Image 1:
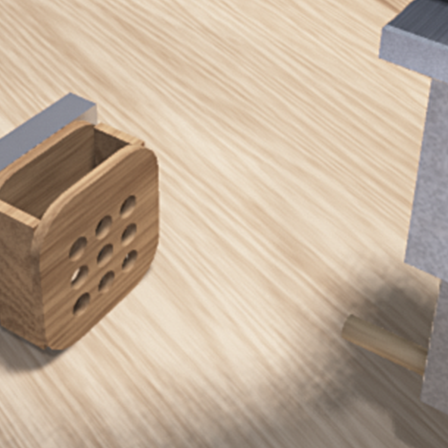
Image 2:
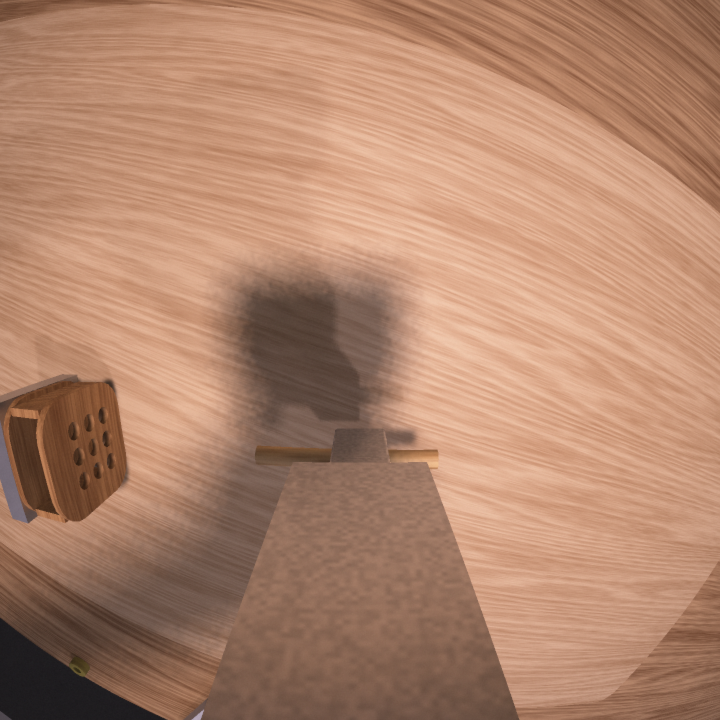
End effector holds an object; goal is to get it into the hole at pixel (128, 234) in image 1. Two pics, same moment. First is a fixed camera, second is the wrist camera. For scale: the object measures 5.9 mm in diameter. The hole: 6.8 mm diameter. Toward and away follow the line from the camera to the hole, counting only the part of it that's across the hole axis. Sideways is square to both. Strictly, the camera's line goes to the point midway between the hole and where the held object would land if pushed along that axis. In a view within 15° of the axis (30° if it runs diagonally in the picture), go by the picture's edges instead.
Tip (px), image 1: x=347, y=326
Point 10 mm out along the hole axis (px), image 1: x=157, y=248
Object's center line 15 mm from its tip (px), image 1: x=402, y=351
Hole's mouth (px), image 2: x=89, y=422
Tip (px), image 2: x=257, y=455
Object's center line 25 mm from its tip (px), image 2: x=338, y=458
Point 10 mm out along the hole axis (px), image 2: x=109, y=424
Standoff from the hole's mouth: 71.0 mm
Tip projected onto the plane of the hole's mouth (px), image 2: x=77, y=439
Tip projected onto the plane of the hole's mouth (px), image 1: x=119, y=216
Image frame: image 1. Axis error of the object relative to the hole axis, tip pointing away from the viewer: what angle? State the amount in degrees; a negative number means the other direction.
1.2
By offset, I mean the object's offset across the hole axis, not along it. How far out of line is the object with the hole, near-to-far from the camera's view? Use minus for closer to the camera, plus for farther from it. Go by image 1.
-9.3 mm
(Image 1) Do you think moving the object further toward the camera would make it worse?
Yes
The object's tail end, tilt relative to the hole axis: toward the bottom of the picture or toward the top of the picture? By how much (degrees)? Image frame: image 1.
Up, 0.6 degrees
